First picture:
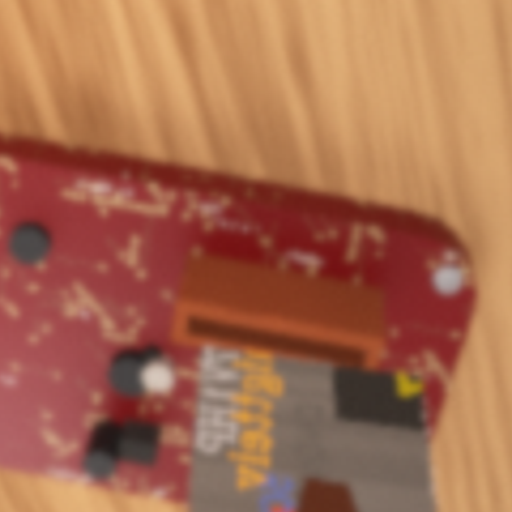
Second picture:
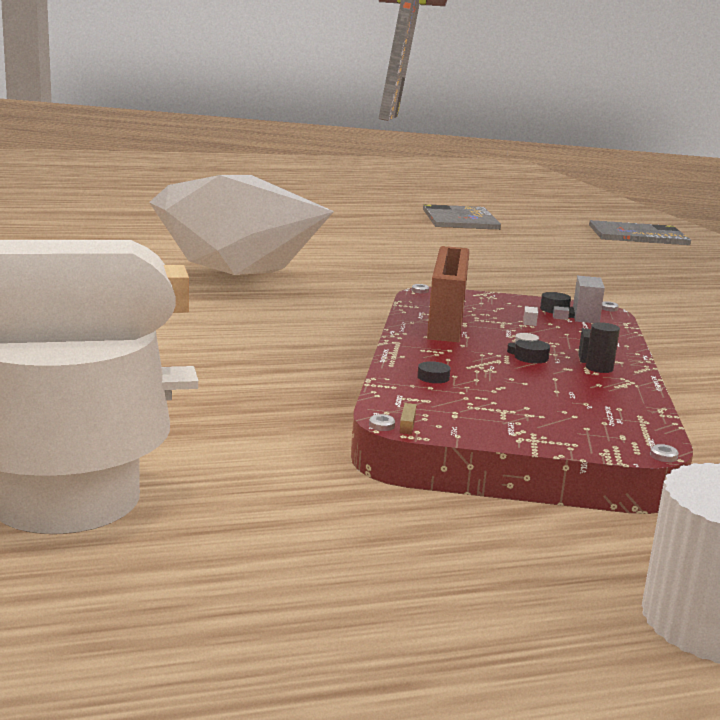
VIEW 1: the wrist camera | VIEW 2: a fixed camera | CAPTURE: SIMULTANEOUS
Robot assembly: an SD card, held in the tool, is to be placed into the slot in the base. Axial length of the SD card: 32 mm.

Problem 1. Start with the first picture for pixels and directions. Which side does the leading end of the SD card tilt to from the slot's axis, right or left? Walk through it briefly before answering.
Leading end at [311, 367]
10 mm back along its center line: [313, 432]
If it were straight, that would be at [309, 422]
The difference has a component of 4.9 px right
At about 9.85 px/mm, that's 4.9 / 9.85 = 0.5 mm
Its rear end leans asin(0.5 / 10) = 3° that way, so its leading end points left
So: left
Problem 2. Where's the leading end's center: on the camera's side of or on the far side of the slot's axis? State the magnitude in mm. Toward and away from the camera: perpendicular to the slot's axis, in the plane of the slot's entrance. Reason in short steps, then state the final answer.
The first picture: leading end at [311, 367], slot at [277, 342]
The second picture: leading end at [388, 118], slot at [452, 261]
Let g be the gap along the axis, d the offset away from the first picture's camera, and s the offset to the right in the first picture
s ≈ 4.4 mm
In the first picture it looks 2.4 mm out along the axis: 0.54 g + 0.84 d - 0.02 s = 2.4
In the second picture it looks 29.1 mm out along the axis: 0.97 g + 0.03 d + 0.23 s = 29.1
Solving: g = 29.5 mm, d = -16.0 mm
So: camera's side, 16.0 mm
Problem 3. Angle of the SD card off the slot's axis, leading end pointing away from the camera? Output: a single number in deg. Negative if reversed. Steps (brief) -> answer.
If it were straight, the SD card would be seen about 34° from end-on
It's seen about 41° from end-on
Its rear end leans 41 - 34 = 7° away from the camera, so its leading end points towards the camera
So: -7
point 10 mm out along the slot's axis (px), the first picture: [273, 383]
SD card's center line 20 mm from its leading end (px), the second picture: [407, 21]
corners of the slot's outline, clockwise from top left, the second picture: [447, 248], [461, 249], [456, 275], [442, 274]
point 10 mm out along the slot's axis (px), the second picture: [456, 216]
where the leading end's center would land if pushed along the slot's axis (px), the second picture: [379, 252]
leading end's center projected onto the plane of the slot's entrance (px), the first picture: [317, 240]
